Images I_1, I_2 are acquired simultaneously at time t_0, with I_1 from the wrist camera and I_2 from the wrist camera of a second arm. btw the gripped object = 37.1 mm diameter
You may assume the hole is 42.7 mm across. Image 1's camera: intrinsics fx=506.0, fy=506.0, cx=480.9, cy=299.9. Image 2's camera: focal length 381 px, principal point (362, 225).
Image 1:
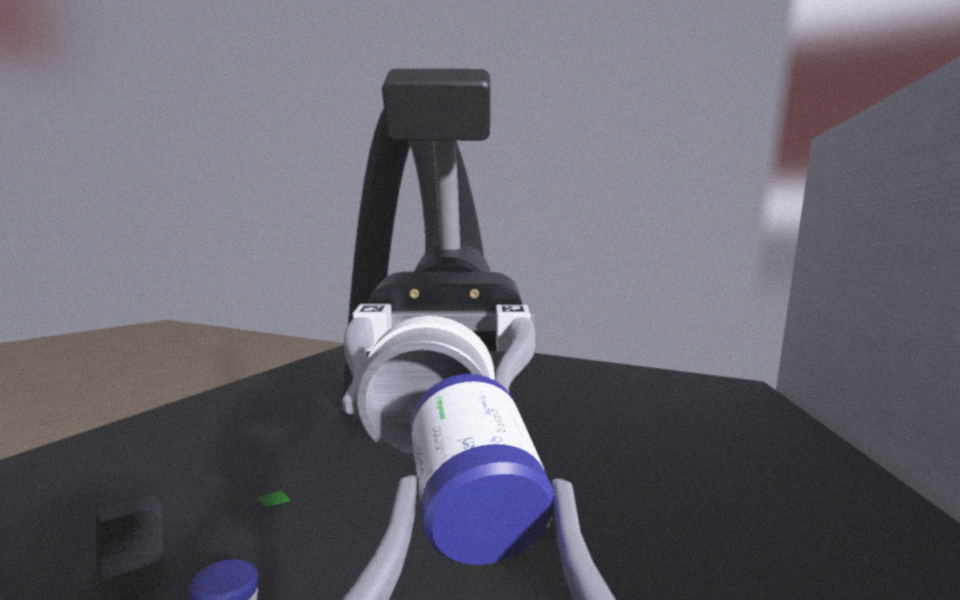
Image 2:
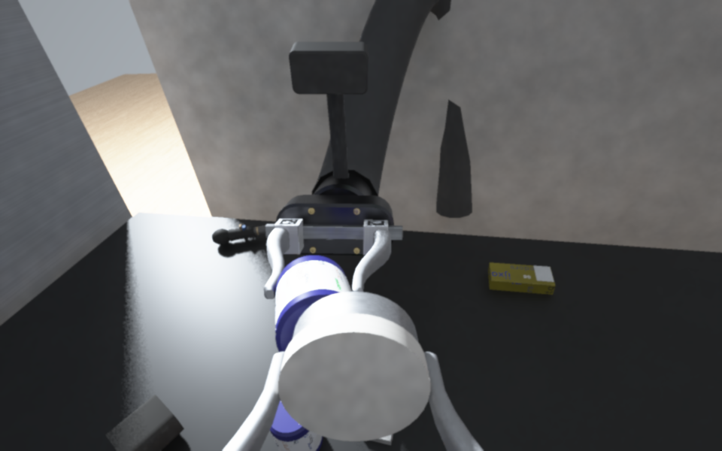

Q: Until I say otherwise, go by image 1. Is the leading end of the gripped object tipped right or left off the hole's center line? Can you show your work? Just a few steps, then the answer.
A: Leading end at (462, 415)
30 mm back along its center line: (479, 475)
If it were straight, that would be at (459, 465)
The difference has a component of 22.0 px right
At about 3.31 px/mm, that's 22.0 / 3.31 = 6.6 mm
Its tail end leans asin(6.6 / 30) = 13° that way, so its leading end points left
Answer: left
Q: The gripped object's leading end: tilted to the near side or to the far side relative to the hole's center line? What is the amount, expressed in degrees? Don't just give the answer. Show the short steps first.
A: Leading end at (462, 415)
30 mm back along its center line: (479, 475)
If it were straight, that would be at (459, 465)
The difference has a component of 9.5 px to the far side
At about 2.88 px/mm, that's 9.5 / 2.88 = 3.3 mm
Its tail end leans asin(3.3 / 30) = 6° that way, so its leading end points to the near side
Answer: near side, 6°
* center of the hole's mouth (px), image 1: (424, 404)
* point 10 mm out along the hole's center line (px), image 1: (421, 417)
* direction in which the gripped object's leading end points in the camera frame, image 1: [-0.20, -0.40, 0.89]
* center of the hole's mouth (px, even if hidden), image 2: (355, 341)
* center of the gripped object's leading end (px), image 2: (321, 337)
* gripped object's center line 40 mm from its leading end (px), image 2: (313, 293)
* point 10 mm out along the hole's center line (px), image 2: (355, 325)
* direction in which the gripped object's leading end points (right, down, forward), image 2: [0.20, 0.29, -0.94]
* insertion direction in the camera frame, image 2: [0.00, 0.43, -0.90]
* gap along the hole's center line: 4.9 mm
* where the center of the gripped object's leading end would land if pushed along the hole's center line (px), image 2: (320, 345)
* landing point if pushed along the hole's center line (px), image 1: (463, 408)
